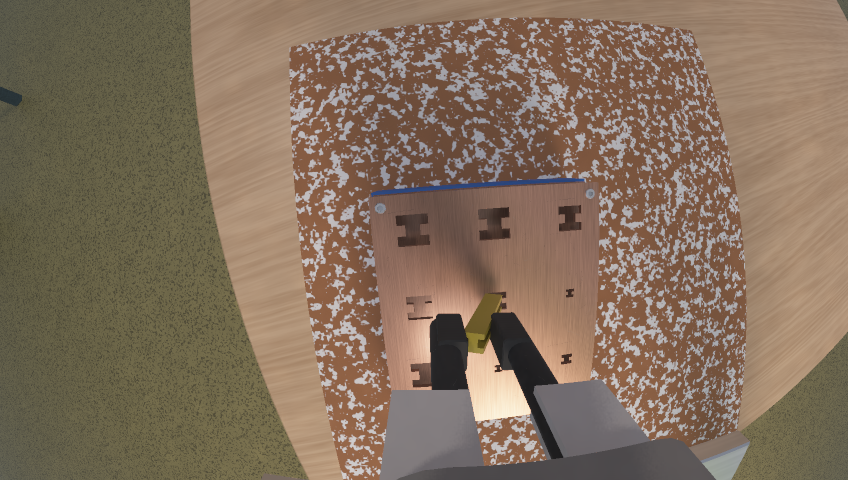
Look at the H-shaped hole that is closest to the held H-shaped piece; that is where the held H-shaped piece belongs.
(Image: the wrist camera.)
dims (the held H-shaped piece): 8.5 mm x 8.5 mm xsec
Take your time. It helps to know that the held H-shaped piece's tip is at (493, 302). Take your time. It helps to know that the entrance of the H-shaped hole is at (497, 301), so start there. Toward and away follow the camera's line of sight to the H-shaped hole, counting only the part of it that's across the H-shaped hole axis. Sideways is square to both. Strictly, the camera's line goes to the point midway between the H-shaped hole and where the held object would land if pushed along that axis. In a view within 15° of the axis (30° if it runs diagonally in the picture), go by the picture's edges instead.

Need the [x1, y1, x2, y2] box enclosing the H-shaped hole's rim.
[488, 292, 506, 310]

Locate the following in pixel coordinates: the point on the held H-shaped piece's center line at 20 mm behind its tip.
(486, 317)

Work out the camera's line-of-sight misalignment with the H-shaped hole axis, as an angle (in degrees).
22°

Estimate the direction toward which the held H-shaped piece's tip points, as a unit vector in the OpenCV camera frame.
[0.34, -0.18, 0.92]

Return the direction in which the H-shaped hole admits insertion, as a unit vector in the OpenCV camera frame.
[0.00, -0.17, 0.98]

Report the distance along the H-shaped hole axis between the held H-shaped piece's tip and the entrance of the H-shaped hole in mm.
3.6 mm

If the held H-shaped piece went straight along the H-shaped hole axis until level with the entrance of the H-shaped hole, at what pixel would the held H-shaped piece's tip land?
(492, 299)

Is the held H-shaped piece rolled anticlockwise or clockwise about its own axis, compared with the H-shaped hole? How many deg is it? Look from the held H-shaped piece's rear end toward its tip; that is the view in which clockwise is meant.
Clockwise, 5°

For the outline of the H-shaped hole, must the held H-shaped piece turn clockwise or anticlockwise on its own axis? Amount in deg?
Anticlockwise, 5°

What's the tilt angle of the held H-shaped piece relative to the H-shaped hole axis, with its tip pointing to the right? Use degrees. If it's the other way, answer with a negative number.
17

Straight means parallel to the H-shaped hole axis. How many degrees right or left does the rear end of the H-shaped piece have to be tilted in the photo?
17° right.

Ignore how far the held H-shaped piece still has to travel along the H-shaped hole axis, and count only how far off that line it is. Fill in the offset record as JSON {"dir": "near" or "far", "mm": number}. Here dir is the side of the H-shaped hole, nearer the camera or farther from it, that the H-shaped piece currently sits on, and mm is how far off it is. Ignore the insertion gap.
{"dir": "near", "mm": 2.1}

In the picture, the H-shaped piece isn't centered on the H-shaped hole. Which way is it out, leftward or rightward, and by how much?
Leftward, 2.0 mm

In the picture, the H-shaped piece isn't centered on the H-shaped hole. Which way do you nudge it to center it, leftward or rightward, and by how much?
Rightward, 2.0 mm
